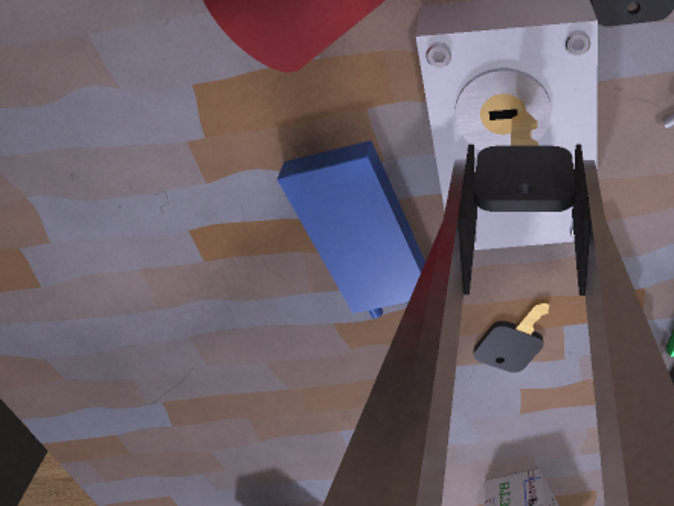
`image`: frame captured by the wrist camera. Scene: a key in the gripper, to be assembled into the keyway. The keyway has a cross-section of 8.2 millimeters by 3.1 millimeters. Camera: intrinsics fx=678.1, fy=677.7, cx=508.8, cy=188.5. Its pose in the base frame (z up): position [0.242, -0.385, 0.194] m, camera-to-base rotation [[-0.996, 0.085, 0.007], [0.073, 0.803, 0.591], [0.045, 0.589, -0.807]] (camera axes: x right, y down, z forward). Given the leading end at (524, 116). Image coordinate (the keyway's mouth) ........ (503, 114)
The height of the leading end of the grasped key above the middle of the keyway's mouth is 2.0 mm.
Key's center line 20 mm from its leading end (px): (524, 154)
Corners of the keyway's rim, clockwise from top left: (488, 111), (517, 108), (518, 117), (489, 120)
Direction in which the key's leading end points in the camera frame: [0.02, -0.58, 0.82]
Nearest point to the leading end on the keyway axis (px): (503, 118)
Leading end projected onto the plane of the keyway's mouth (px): (524, 112)
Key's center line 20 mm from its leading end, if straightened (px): (529, 155)
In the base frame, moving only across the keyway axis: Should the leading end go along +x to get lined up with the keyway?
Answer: Yes
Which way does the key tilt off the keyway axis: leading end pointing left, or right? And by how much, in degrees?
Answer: 4° right
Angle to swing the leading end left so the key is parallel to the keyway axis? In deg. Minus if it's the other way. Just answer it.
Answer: 4
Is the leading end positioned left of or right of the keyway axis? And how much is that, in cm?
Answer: 0.61 cm right
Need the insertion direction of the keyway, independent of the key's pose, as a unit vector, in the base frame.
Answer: [0.00, 0.00, -1.00]
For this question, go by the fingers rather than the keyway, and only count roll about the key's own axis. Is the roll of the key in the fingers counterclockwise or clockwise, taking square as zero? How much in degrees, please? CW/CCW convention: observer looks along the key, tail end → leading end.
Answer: 0°
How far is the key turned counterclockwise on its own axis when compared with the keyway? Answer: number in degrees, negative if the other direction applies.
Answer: -4
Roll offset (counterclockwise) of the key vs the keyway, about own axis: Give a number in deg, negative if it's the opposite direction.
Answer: -4
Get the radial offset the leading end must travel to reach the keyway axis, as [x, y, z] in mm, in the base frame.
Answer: [6.1, -0.1, 0.0]
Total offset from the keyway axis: 0.61 cm
